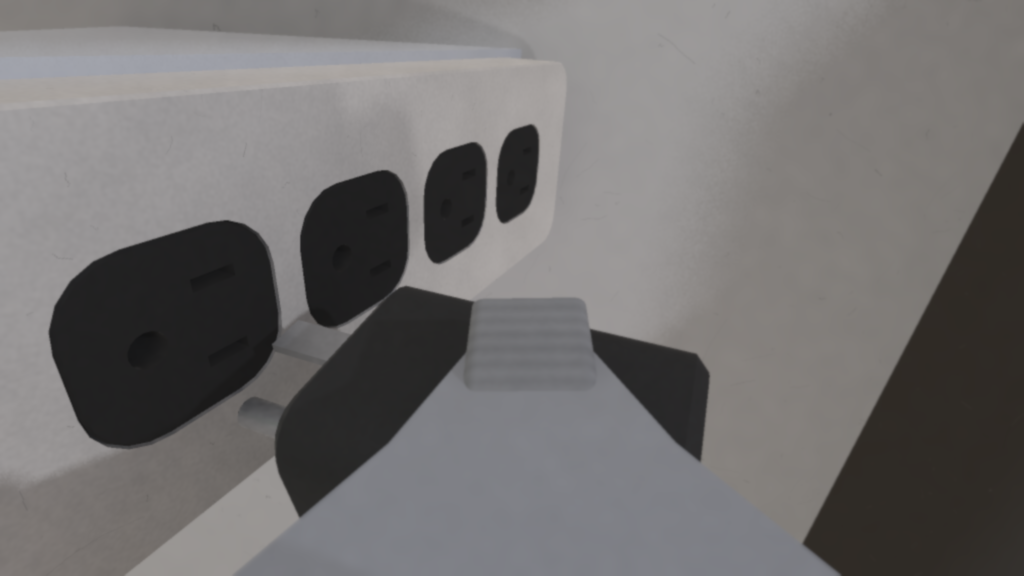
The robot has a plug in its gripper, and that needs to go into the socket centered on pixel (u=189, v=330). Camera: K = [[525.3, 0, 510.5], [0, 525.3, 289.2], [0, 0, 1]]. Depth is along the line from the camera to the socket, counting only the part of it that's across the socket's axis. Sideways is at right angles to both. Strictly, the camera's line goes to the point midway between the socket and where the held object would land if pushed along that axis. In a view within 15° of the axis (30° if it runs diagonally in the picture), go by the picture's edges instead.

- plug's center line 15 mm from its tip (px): [352, 409]
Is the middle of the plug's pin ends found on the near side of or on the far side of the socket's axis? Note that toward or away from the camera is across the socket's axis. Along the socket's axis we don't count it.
far side
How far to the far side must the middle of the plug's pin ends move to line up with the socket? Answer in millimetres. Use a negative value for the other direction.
-14.5
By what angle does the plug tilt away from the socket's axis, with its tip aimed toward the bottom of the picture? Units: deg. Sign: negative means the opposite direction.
4
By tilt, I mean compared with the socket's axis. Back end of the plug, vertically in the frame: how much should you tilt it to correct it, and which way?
4°, down
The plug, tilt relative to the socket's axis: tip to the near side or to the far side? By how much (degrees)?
3° to the near side
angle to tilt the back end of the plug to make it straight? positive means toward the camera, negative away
+3°
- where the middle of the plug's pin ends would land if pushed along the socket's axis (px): [250, 374]
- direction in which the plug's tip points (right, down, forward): [-0.93, -0.21, 0.29]
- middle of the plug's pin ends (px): [273, 384]
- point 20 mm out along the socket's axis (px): [295, 373]
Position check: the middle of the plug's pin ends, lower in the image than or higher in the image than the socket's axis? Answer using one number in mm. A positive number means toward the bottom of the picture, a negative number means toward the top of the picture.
2.5
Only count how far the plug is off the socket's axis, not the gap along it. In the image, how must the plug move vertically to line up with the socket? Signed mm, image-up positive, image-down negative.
+2.5 mm
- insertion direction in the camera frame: [-0.90, -0.24, 0.36]
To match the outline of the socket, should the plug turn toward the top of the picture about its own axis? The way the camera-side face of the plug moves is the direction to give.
yes
